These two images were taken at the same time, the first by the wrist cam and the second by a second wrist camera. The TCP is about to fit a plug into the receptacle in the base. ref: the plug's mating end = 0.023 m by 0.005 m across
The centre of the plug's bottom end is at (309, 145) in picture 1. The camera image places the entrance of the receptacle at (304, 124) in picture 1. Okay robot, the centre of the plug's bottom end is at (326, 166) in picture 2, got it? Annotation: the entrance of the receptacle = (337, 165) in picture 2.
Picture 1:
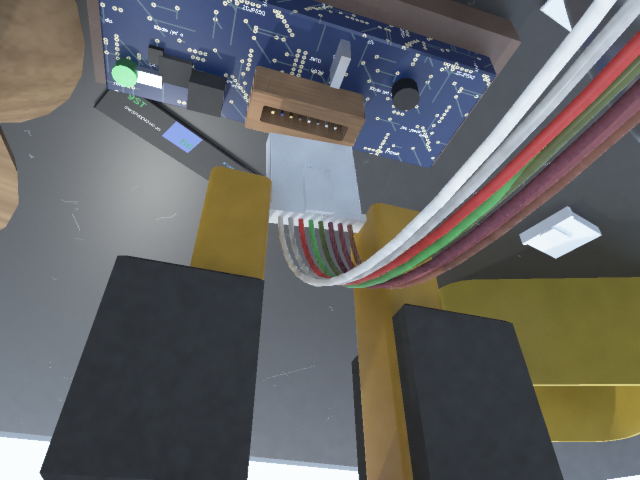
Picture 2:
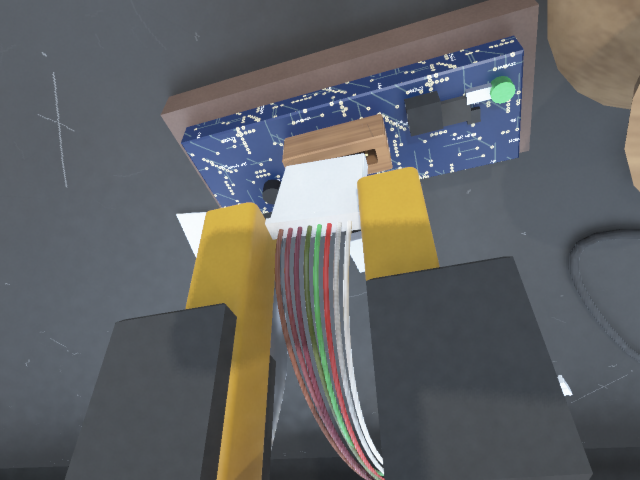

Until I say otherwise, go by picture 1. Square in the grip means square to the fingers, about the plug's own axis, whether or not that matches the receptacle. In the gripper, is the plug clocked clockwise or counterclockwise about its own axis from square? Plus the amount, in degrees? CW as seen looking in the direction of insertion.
0°
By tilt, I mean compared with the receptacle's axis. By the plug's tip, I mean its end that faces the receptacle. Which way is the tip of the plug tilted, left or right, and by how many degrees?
Left, 5 degrees
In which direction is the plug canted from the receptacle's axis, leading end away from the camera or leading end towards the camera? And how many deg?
Towards, 5°
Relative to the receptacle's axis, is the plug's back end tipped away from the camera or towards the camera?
Away
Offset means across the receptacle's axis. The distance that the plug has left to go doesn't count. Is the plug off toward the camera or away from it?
away
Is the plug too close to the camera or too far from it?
Too far
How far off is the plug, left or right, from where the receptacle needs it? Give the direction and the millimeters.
1.5 mm right
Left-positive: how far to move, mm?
1.5 mm
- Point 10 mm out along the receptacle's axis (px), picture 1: (303, 149)
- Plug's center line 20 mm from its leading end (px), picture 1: (314, 205)
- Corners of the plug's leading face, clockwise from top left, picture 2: (285, 165), (364, 152), (368, 167), (291, 179)
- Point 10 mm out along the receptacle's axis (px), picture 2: (338, 187)
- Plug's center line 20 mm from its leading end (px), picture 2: (317, 213)
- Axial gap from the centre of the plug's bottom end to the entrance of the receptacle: 3.9 mm
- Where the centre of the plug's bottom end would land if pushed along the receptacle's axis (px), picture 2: (326, 158)
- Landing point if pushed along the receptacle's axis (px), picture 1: (309, 135)
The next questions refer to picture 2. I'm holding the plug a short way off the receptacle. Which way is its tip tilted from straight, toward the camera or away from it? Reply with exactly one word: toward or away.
away
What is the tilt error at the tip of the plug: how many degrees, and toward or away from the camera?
2° away from the camera
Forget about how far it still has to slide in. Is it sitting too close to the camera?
Yes
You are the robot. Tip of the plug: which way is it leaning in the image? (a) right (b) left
a
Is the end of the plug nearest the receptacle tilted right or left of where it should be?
right
